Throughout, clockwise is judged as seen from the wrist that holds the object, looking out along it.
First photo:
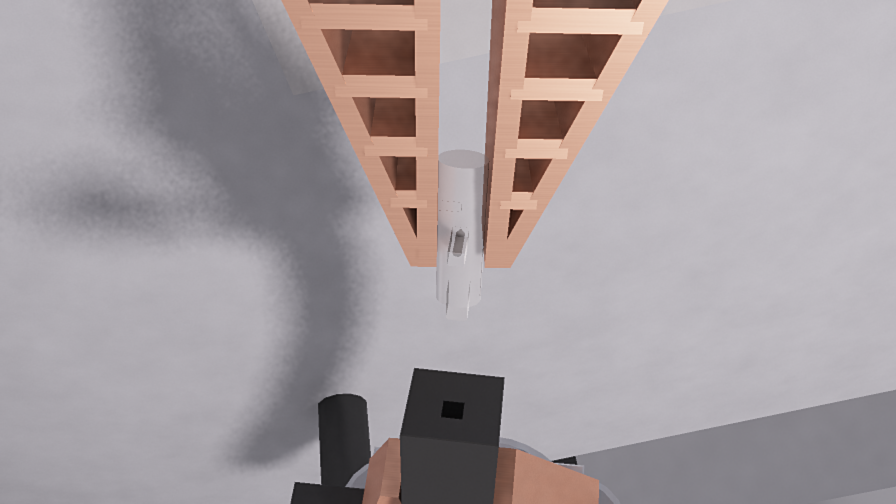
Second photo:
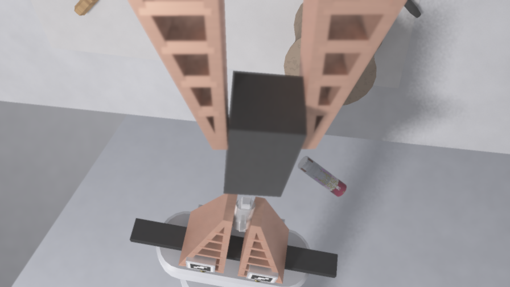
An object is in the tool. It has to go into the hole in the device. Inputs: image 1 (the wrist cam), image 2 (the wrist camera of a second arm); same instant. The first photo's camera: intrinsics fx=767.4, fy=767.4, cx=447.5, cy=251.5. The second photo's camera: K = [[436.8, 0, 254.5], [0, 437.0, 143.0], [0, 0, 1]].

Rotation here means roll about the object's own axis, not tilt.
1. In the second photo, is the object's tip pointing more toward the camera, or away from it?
toward
